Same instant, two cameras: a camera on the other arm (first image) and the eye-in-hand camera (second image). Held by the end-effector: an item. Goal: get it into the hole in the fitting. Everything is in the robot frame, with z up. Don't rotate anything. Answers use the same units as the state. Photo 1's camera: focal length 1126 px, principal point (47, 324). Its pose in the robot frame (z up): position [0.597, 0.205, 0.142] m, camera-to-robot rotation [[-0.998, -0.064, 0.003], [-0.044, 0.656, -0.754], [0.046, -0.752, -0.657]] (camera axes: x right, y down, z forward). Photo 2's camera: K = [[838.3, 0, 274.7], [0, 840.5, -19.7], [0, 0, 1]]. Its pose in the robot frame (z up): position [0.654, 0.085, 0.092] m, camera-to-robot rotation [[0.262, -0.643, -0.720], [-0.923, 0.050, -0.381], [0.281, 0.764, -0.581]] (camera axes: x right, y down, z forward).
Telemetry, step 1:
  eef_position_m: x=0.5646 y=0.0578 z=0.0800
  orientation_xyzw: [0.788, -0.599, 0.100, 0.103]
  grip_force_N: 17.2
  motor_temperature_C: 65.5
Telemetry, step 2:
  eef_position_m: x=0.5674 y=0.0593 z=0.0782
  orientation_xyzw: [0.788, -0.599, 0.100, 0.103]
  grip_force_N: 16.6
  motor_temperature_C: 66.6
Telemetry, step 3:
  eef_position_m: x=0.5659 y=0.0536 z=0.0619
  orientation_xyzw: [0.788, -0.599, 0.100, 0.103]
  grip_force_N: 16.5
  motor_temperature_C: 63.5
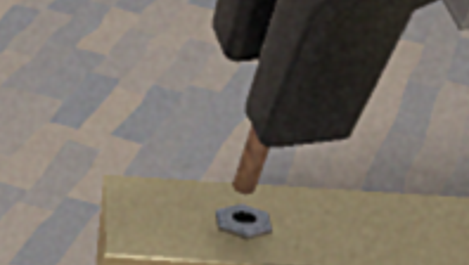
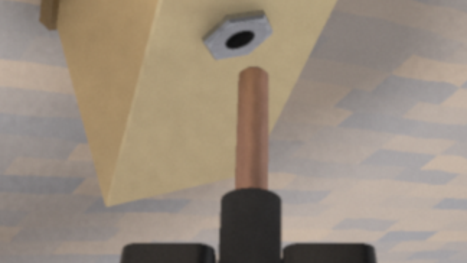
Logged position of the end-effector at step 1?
x=0.5646 y=0.0578 z=0.0800
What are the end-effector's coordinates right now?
x=0.5659 y=0.0536 z=0.0619
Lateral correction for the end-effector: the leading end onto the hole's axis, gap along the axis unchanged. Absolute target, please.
x=0.5647 y=0.0531 z=0.0619
